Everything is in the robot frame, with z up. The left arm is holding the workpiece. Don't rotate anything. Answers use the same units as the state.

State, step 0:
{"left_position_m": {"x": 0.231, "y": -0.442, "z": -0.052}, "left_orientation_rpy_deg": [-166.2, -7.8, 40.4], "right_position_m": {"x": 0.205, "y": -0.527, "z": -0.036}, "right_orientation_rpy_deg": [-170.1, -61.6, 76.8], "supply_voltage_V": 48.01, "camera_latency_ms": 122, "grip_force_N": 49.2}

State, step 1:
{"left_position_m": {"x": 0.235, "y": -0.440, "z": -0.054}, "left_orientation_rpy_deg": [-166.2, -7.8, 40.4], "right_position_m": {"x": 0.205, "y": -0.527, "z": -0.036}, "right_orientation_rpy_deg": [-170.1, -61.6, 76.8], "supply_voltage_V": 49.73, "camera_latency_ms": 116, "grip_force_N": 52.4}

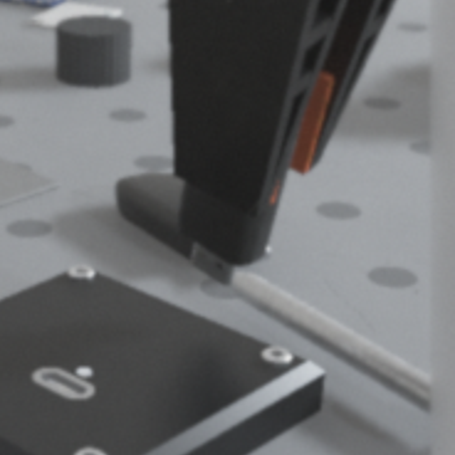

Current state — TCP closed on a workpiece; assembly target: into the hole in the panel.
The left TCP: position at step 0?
{"x": 0.231, "y": -0.442, "z": -0.052}
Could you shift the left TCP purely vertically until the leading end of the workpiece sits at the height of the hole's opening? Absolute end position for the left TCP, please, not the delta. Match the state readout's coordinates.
{"x": 0.235, "y": -0.440, "z": -0.061}
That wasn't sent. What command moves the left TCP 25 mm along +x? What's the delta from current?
{"x": 0.025, "y": 0.000, "z": 0.000}
